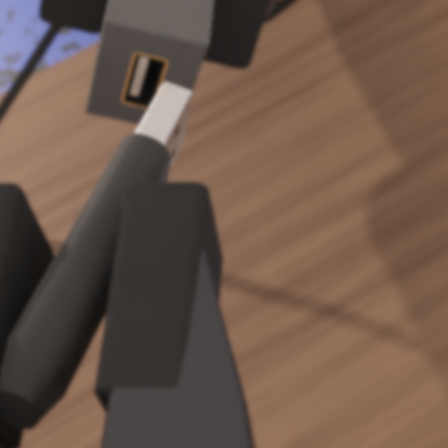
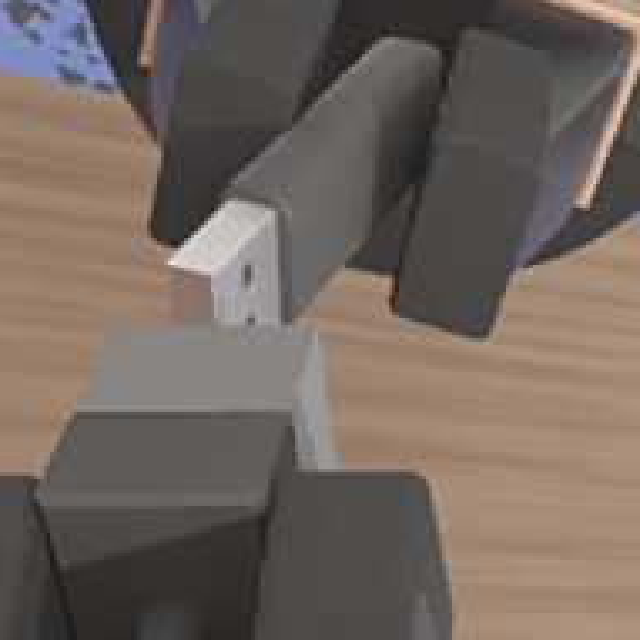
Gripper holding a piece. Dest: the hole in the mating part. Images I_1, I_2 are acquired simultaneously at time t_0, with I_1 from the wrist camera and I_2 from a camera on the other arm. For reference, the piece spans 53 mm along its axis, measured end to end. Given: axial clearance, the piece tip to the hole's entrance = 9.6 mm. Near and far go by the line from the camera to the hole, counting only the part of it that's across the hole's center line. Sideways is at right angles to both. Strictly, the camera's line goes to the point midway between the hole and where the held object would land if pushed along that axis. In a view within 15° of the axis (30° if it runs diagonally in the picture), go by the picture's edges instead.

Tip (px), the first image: (174, 111)
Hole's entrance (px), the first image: (144, 81)
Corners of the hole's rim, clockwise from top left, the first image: (135, 53), (166, 60), (151, 108), (123, 101)
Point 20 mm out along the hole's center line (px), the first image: (128, 181)
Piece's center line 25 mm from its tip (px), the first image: (109, 234)
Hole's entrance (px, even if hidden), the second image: (239, 448)
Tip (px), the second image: (194, 328)
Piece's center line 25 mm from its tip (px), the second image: (316, 198)
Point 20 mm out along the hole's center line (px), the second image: (279, 328)
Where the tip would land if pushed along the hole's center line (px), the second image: (169, 387)
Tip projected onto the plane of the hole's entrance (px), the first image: (180, 65)
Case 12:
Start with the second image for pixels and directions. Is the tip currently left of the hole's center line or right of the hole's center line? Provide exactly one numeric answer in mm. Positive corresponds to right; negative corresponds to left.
-7
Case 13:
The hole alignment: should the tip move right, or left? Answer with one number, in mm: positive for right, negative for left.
7
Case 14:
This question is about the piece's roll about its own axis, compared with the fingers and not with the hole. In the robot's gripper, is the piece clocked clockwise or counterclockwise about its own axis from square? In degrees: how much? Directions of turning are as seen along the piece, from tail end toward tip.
15 deg clockwise
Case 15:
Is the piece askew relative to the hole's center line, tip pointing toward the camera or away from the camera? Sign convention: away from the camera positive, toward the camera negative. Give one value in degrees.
8
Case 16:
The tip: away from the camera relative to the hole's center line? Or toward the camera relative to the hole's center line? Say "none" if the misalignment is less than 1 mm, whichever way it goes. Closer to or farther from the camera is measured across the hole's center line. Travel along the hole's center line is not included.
Toward
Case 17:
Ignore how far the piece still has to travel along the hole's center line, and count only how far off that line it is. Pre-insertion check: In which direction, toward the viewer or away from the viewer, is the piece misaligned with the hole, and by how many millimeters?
Toward the viewer, 3 mm
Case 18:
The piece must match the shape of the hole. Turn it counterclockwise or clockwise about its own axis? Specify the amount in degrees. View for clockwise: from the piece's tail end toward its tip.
6 deg clockwise
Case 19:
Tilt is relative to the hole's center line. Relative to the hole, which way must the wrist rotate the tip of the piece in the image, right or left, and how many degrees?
Right, 14 degrees
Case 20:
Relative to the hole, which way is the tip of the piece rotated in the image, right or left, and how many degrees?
Left, 14 degrees
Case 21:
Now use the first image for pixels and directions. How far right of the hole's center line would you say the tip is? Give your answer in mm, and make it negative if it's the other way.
5
